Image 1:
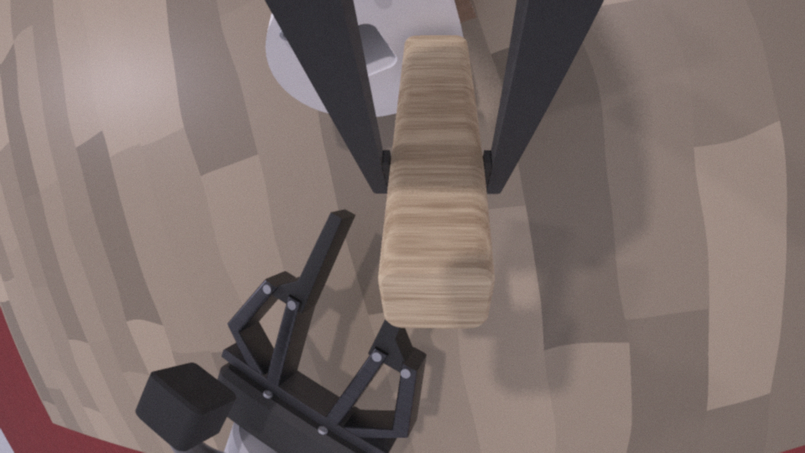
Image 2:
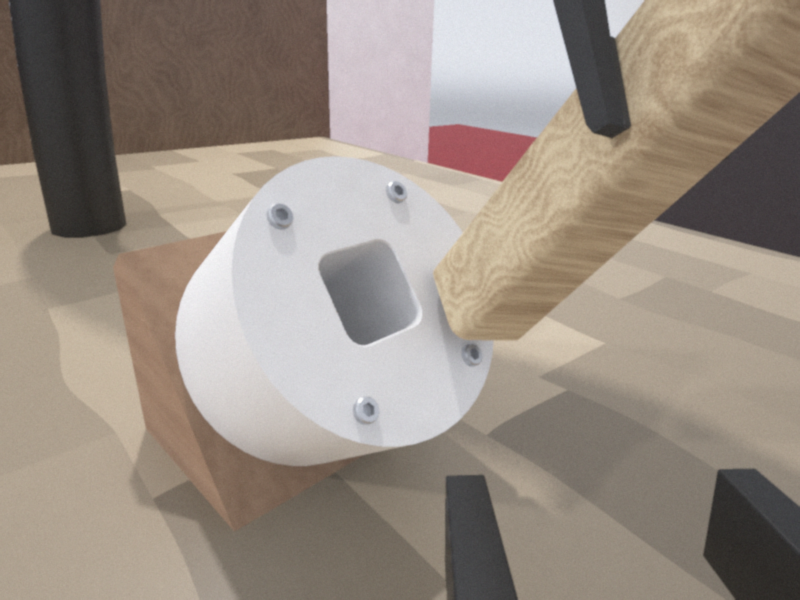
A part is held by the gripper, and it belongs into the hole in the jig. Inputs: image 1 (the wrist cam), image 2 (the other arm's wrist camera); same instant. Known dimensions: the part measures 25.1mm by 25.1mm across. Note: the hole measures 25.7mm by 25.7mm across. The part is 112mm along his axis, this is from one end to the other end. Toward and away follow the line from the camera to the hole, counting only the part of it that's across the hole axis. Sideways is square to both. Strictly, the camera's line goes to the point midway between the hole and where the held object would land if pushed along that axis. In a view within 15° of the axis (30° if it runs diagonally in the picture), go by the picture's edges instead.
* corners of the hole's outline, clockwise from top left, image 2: (313, 257), (388, 237), (425, 319), (355, 350)
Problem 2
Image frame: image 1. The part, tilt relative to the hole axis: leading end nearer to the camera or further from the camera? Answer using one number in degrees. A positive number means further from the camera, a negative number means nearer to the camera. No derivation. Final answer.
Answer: 15
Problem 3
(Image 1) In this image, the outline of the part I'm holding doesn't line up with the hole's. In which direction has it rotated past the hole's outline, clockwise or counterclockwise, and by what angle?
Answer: Clockwise, 22°.
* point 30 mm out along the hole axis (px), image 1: (358, 107)
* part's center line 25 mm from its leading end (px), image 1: (436, 93)
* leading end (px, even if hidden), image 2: (476, 304)
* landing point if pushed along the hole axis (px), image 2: (463, 310)
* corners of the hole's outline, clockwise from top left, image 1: (314, 46), (370, 20), (399, 62), (347, 84)
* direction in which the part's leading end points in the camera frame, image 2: [-0.42, 0.56, 0.72]
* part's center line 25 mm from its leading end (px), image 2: (526, 250)
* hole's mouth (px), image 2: (372, 290)
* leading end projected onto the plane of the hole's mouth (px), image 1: (434, 53)
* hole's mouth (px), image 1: (357, 54)
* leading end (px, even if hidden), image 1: (436, 61)
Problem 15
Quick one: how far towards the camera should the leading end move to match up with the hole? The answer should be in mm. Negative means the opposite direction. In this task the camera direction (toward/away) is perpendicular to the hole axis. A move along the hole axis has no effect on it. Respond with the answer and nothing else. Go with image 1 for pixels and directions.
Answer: 3.0
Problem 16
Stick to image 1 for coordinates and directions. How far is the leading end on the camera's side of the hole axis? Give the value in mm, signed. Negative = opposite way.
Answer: -3.0
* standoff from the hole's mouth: 5.6 mm
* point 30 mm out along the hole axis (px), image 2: (441, 246)
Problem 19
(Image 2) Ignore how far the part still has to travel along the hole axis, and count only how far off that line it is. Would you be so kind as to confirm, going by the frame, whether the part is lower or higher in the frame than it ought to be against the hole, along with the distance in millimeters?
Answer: Lower, 17.2 mm
